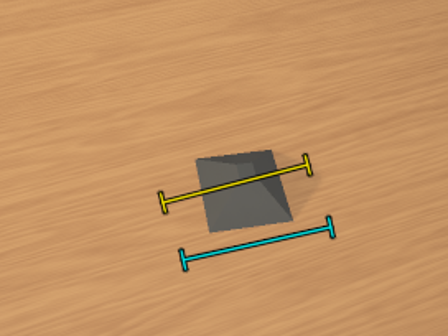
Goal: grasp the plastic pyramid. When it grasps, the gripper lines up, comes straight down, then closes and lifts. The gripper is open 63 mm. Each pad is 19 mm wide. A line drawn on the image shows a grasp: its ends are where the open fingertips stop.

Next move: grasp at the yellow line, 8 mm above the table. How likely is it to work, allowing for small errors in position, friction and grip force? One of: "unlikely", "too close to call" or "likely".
unlikely
